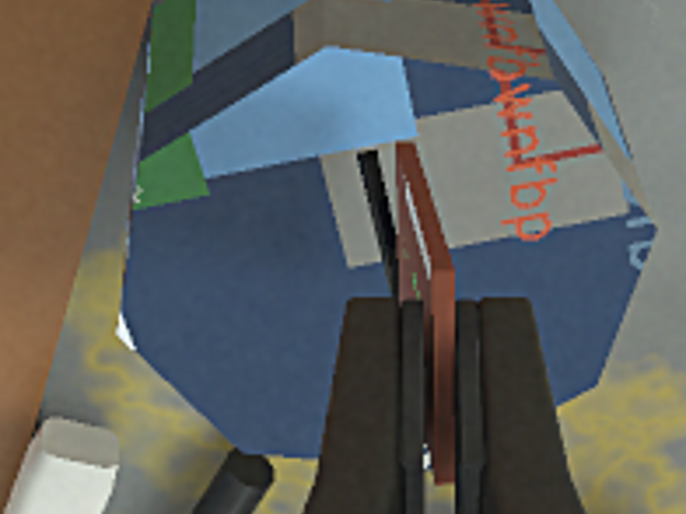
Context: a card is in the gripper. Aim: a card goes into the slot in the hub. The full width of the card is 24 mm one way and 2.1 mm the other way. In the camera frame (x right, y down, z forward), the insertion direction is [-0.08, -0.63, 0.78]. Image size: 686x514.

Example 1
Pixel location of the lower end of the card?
[406, 238]
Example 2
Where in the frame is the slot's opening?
[385, 233]
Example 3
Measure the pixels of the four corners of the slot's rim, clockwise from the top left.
[356, 153], [376, 149], [413, 306], [394, 310]
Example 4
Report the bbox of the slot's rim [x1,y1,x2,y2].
[356, 149, 413, 310]
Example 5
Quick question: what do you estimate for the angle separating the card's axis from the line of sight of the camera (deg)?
26.6
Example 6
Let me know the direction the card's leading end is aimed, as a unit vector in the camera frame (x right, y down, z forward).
[-0.12, -0.47, 0.88]
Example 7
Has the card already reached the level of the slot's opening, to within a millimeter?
No
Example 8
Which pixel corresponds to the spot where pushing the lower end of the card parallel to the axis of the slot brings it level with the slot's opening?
[400, 193]
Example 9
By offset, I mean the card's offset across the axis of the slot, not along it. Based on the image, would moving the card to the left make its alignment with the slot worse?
No
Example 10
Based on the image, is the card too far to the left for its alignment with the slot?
No
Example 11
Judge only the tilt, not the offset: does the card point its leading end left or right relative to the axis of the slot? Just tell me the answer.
Left
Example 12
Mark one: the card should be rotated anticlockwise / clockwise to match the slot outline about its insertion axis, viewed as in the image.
anticlockwise
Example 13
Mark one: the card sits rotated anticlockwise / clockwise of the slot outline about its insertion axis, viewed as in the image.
clockwise
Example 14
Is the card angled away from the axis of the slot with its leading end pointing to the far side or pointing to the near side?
Far side
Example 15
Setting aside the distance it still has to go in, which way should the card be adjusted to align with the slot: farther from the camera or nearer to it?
Farther
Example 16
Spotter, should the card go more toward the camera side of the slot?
No
